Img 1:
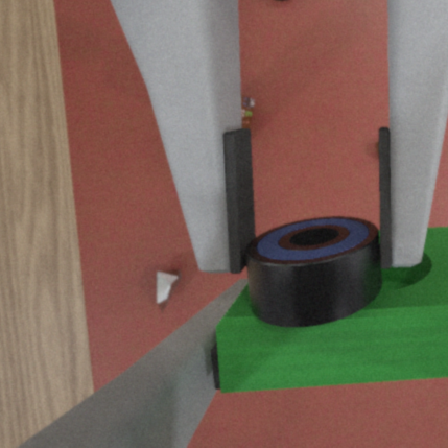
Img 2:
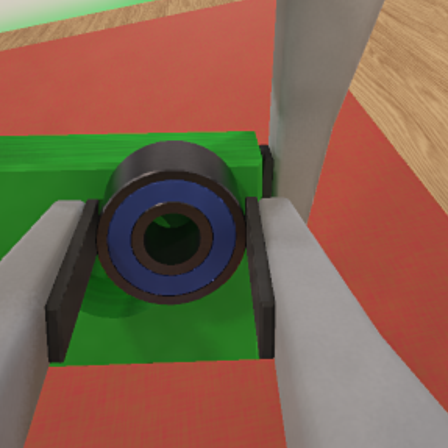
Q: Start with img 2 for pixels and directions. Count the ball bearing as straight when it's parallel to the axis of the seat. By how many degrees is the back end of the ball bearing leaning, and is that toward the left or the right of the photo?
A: 2°, toward the right.
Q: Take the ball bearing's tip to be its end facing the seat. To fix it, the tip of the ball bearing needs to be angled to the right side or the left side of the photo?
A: It needs to be angled to the right side.
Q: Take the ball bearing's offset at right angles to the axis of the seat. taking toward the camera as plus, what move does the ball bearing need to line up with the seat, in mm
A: -15.9 mm
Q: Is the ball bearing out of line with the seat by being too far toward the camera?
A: Yes
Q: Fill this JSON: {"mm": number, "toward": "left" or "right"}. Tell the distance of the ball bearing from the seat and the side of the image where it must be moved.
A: {"mm": 10.9, "toward": "left"}
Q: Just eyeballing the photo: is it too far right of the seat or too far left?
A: It's too far right.
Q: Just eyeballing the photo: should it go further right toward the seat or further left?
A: It should go further left.
